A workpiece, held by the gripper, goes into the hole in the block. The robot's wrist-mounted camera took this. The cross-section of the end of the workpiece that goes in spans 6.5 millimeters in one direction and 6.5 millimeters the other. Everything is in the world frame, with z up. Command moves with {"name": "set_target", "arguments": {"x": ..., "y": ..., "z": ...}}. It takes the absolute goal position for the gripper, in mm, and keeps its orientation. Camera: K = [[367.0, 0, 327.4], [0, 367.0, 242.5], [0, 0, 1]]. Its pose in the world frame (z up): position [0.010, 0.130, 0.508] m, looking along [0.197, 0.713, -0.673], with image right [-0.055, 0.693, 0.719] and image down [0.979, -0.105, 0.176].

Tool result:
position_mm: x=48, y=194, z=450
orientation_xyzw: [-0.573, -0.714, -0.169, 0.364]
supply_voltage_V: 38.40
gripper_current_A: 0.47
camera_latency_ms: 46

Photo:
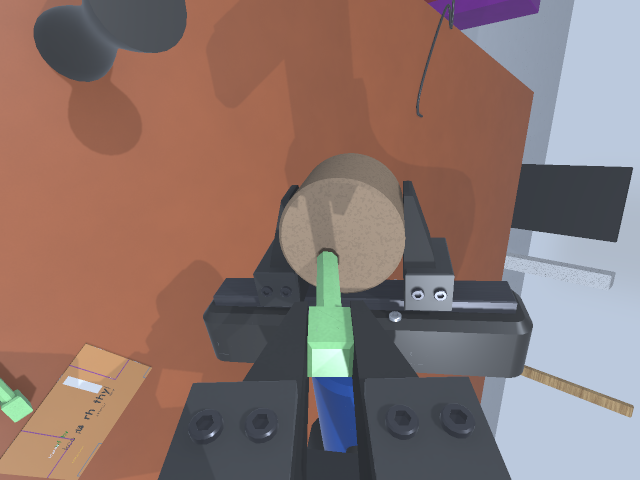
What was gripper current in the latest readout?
0.47 A
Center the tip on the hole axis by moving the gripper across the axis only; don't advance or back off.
{"name": "set_target", "arguments": {"x": 48, "y": 194, "z": 450}}
